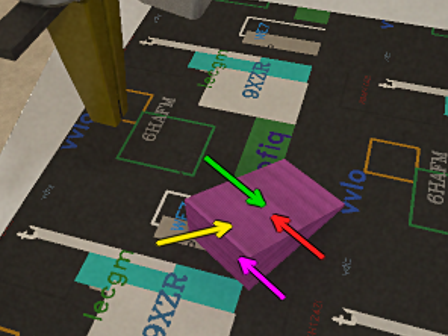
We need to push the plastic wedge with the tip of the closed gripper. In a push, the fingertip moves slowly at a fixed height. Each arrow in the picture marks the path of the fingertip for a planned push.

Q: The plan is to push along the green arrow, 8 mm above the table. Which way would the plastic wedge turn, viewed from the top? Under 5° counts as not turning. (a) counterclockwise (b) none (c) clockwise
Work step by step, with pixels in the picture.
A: The push goes from [206, 158] to [262, 203].
In the picture, it goes mostly right.
The center of mass is at [254, 220].
The push's line passes above the center of mass.
Pushing right, above the center of mass, turns it clockwise.
Answer: c
